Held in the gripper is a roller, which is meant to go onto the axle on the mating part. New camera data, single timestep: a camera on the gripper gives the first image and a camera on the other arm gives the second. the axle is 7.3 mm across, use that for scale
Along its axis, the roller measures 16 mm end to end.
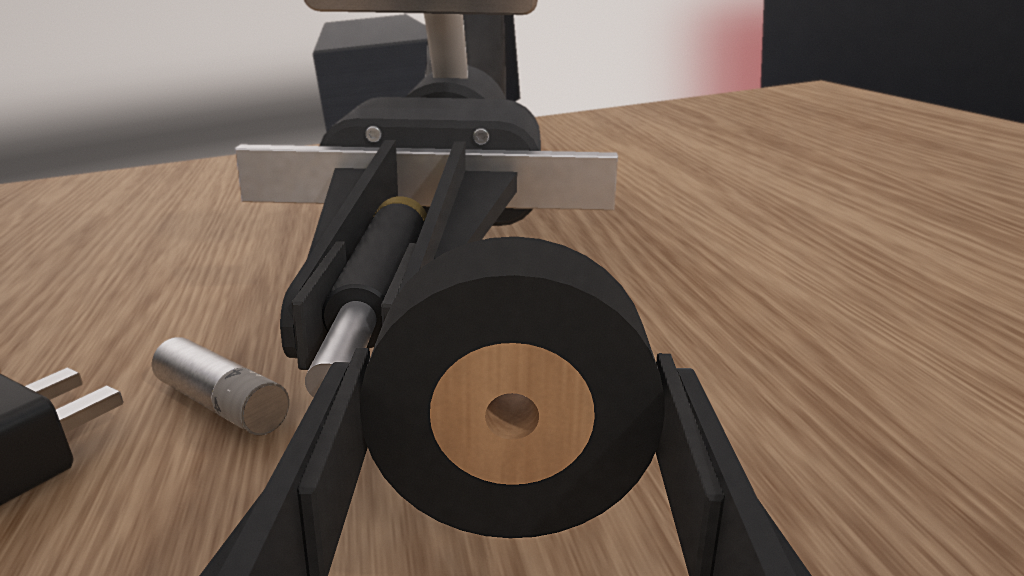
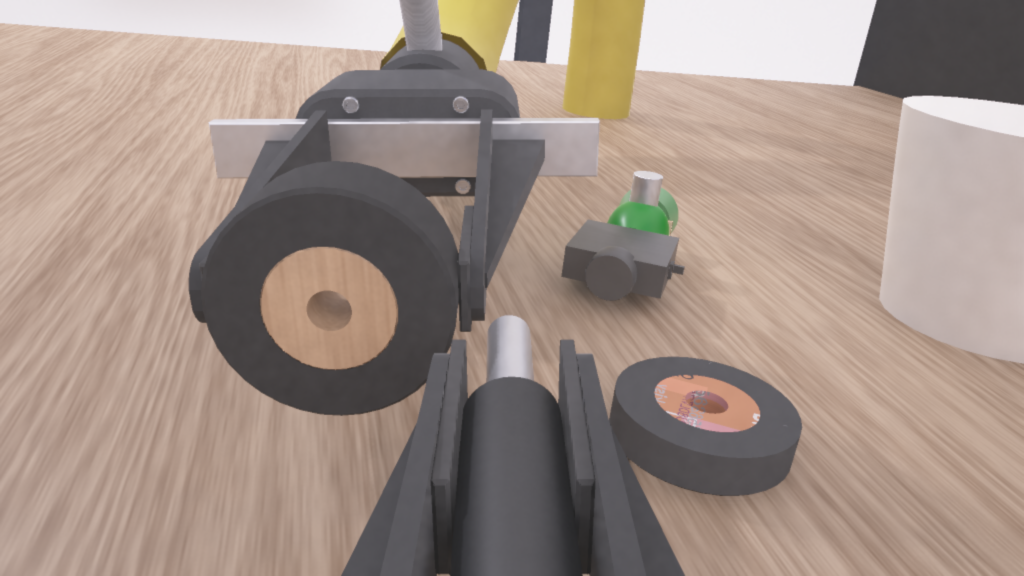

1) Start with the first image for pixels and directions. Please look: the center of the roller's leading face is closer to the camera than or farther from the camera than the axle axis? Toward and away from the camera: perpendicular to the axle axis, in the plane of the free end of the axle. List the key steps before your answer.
The first image: leading end at (513, 361), axle at (327, 383)
The second image: leading end at (329, 311), axle at (508, 334)
Let g be the gap along the axis, d the offset away from the first image's camera, and s the offset to the right in the first image
s ≈ 28.1 mm
In the first image it looks -14.4 mm out along the axis: 0.54 g + 0.83 d - 0.17 s = -14.4
In the second image it looks 4.9 mm out along the axis: 0.47 g - 0.86 d - 0.19 s = 4.9
Solving: g = 0.3 mm, d = -11.8 mm
Answer: Closer
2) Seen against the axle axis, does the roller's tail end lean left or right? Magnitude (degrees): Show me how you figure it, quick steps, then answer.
Leading end at (513, 361)
10 mm back along its center line: (512, 393)
If it were straight, that would be at (512, 393)
The difference has a component of 0.0 px left
At about 6.72 px/mm, that's 0.0 / 6.72 = 0.0 mm
Its tail end leans asin(0.0 / 10) = 0° that way
Answer: 0°
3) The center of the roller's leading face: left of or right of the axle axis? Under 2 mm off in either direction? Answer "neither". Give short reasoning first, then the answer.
Leading end at (513, 361), axle at (327, 383)
Gap along the axis ≈ 0.1 mm
Pushed straight on, it lands at (513, 360)
Its miss has a component of 174.9 px right
Scale that way ≈ 6.23 px/mm
Offset = 174.9 / 6.23 = 28.1 mm
Answer: Right
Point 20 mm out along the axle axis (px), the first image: (293, 455)
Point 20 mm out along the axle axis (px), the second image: (507, 286)
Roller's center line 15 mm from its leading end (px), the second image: (345, 275)
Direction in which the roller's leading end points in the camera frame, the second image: [0.02, 0.41, -0.91]
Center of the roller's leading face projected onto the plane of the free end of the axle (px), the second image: (329, 311)
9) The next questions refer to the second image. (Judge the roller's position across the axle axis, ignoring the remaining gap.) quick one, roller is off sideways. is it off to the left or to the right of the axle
to the left
